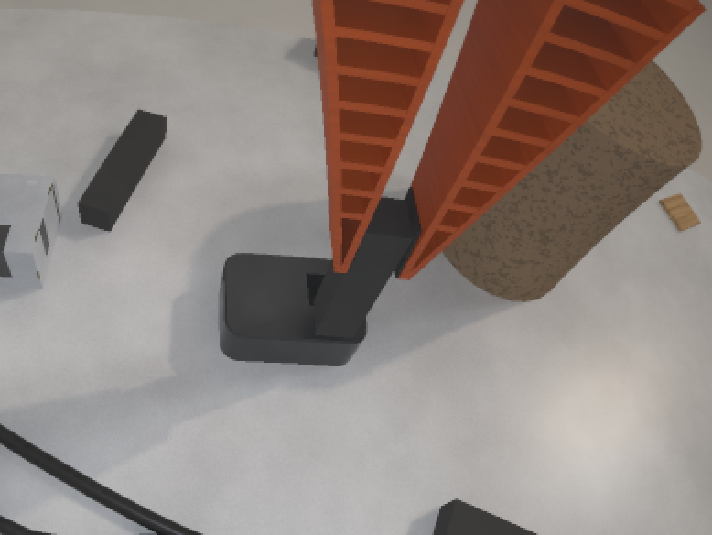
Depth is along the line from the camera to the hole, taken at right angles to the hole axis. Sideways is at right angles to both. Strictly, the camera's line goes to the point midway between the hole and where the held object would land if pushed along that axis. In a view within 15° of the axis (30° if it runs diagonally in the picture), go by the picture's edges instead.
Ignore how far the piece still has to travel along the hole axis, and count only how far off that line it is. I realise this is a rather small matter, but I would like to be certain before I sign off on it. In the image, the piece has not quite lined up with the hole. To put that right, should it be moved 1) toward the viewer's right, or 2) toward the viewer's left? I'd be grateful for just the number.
2
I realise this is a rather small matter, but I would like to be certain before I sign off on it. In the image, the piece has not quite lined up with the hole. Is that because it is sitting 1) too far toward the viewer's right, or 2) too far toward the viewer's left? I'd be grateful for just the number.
1
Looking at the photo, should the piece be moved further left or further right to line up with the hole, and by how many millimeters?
Further left, 6 mm
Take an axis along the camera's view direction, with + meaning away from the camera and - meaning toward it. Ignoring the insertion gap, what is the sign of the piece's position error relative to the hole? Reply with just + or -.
-
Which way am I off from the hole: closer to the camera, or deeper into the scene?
Closer to the camera.
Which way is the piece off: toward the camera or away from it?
Toward the camera, 12 mm.
